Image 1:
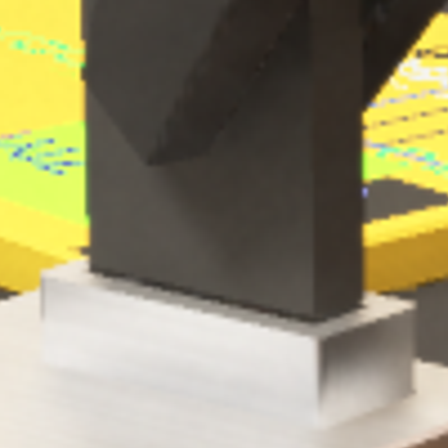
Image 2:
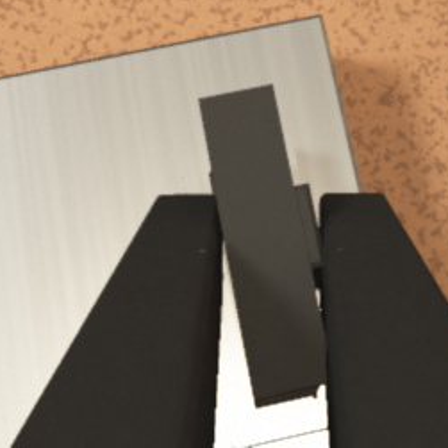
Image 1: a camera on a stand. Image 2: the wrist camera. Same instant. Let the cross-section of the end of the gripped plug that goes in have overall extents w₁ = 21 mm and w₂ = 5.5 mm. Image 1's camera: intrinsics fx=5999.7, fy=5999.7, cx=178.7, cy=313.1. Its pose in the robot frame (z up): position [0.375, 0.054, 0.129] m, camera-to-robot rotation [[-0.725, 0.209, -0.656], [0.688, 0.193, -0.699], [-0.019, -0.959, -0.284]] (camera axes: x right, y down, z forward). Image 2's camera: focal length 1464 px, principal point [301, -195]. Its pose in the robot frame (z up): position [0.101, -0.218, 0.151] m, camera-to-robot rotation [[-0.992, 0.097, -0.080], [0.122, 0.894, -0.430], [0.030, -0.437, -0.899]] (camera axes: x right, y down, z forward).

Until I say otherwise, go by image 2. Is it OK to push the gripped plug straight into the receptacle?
Yes. It's lined up and straight, so slide it straight in.
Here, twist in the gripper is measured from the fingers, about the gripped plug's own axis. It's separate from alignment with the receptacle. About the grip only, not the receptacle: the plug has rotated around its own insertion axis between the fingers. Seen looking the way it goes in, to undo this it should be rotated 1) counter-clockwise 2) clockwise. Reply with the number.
2
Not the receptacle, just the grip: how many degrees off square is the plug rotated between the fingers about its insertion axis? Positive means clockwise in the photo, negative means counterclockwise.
-11°
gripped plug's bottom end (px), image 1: [225, 286]
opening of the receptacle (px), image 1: [225, 288]
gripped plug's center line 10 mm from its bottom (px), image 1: [222, 148]
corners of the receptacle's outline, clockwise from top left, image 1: [83, 272], [139, 253], [370, 305], [314, 325]
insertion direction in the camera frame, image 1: [0.02, 0.96, 0.28]
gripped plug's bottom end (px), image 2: [261, 281]
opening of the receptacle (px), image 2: [261, 282]
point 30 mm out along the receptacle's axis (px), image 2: [264, 222]
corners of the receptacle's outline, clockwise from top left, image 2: [208, 172], [270, 159], [318, 398], [252, 413]
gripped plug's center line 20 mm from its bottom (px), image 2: [263, 245]
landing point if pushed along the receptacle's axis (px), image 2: [261, 282]
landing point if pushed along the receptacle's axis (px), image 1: [225, 288]
